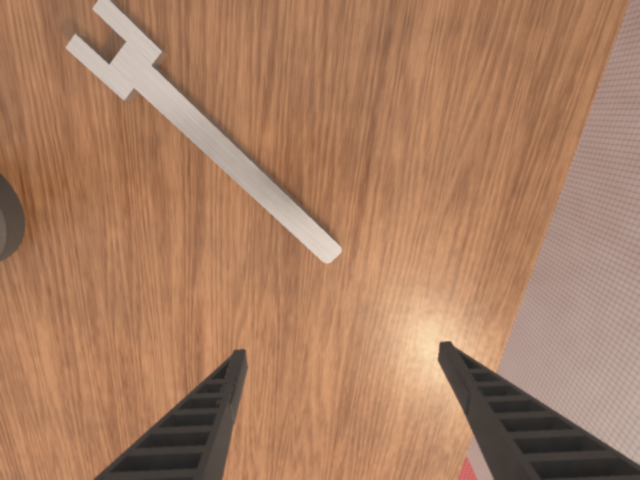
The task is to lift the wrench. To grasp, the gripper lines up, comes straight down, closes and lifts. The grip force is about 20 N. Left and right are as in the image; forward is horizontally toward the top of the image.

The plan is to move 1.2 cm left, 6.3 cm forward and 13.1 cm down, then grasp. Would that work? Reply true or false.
false

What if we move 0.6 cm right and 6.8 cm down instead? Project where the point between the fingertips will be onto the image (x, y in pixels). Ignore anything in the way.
(342, 277)

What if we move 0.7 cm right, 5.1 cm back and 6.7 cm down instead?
(341, 350)

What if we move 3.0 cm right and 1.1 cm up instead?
(427, 373)

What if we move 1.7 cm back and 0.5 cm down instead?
(341, 379)
